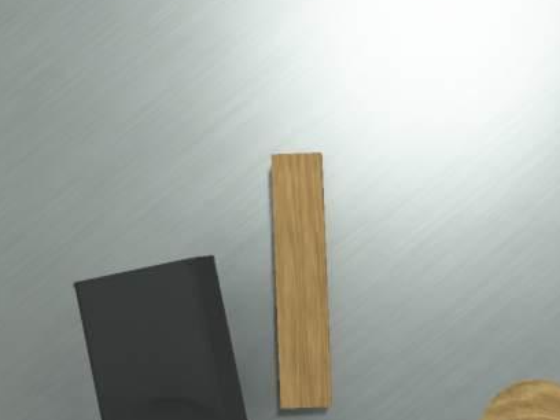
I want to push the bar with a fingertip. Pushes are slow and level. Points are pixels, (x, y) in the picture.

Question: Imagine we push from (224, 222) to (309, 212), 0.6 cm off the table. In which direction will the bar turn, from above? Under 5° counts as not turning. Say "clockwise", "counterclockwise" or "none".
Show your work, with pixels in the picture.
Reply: In the picture, it goes mostly right.
The center of mass is at (302, 278).
The push's line passes above the center of mass.
Pushing right, above the center of mass, turns it clockwise.
Answer: clockwise
